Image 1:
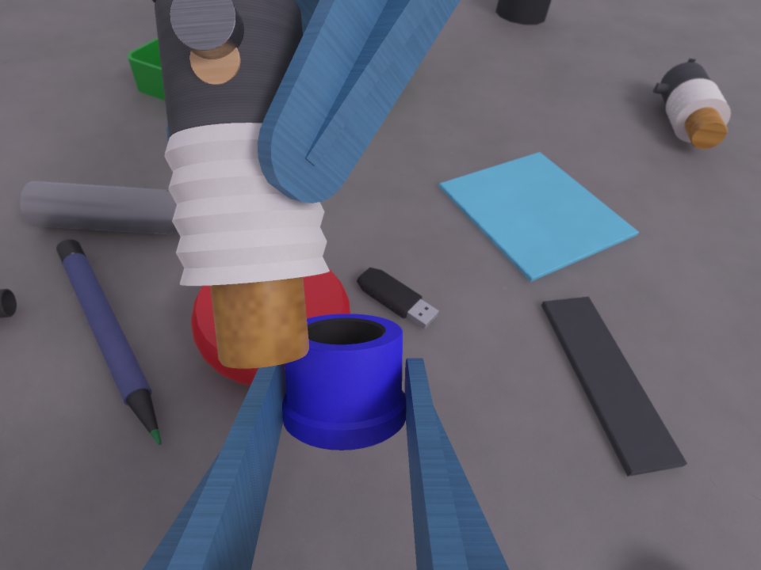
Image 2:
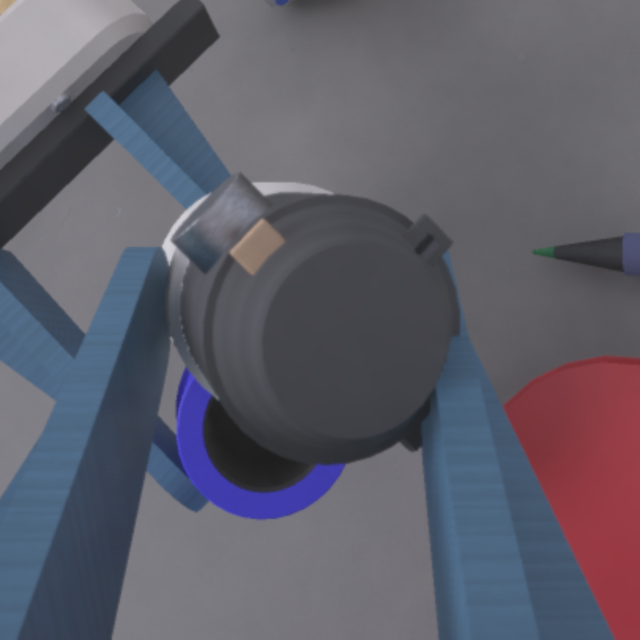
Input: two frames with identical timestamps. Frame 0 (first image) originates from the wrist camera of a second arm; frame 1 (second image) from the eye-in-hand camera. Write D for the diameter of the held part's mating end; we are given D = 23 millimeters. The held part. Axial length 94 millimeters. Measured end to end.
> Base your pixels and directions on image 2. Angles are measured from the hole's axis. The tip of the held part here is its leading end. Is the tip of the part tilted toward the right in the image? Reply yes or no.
no

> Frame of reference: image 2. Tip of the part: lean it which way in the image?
Right

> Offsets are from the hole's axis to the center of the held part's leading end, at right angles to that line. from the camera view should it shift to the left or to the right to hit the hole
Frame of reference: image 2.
to the right

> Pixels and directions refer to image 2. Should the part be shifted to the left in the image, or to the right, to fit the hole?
It should be shifted to the right.

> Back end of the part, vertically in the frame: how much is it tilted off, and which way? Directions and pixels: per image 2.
2°, down

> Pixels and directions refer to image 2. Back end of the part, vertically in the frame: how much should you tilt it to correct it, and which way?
2°, up

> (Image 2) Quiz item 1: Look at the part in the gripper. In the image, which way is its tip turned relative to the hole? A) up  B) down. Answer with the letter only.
A

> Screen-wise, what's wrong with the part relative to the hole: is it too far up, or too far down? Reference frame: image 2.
It's too far up on the screen.

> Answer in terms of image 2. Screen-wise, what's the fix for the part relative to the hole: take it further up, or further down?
Take it further down on the screen.

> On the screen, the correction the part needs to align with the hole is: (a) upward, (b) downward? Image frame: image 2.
(b) downward
